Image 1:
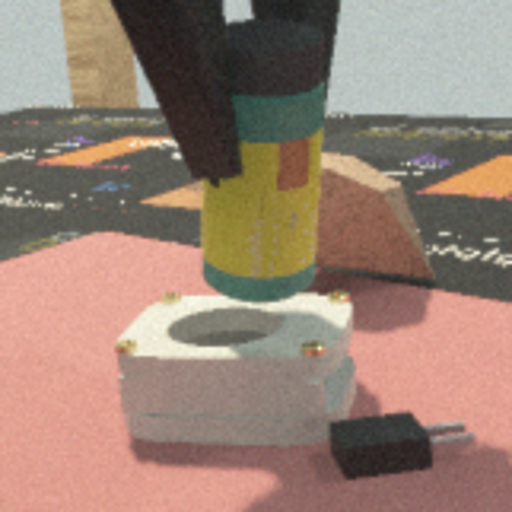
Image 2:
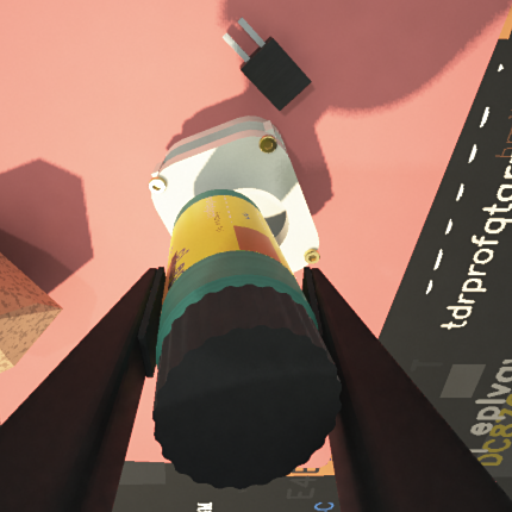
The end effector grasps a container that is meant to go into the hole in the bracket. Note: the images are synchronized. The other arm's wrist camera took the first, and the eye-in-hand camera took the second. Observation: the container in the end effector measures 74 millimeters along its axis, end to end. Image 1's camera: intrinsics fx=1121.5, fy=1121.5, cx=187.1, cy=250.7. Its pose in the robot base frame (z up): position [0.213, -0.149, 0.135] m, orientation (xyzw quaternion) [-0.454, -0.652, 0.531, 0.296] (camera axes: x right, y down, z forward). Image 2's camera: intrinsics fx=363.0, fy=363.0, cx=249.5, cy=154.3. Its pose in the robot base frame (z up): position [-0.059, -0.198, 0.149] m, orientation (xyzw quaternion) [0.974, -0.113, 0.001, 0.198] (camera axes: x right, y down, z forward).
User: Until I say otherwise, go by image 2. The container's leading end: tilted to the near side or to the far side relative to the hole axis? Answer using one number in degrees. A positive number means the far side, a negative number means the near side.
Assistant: 11
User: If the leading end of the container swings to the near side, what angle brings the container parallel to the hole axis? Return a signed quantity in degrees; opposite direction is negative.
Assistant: 11
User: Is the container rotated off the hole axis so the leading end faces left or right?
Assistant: Left
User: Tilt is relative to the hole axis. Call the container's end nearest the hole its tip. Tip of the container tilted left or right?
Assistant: Left
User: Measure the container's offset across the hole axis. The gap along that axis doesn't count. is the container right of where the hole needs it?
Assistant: no
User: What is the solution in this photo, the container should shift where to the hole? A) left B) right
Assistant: B
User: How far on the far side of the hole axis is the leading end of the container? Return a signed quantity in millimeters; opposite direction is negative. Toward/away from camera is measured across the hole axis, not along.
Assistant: -6.1
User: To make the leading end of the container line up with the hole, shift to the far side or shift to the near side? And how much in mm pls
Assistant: Far side, 6.1 mm
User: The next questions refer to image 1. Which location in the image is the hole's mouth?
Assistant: (224, 326)
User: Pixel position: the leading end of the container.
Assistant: (257, 279)
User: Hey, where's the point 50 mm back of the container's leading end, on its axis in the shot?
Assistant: (262, 119)
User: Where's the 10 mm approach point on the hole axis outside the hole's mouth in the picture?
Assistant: (221, 293)
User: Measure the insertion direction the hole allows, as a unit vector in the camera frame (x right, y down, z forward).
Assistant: [0.10, 0.96, 0.26]
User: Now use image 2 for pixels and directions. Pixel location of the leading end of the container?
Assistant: (219, 231)
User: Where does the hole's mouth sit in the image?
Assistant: (246, 226)
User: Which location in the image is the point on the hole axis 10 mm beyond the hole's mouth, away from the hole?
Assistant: (247, 241)
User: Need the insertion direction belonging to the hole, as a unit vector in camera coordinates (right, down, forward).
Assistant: [-0.05, -0.39, 0.92]
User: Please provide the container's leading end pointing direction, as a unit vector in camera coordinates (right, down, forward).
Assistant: [-0.15, -0.19, 0.97]
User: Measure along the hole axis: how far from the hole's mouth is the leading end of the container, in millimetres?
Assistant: 12.2 mm
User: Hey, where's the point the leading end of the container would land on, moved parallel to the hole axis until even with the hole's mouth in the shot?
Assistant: (220, 213)
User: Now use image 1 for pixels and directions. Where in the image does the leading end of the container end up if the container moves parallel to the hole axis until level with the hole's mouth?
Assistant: (260, 317)
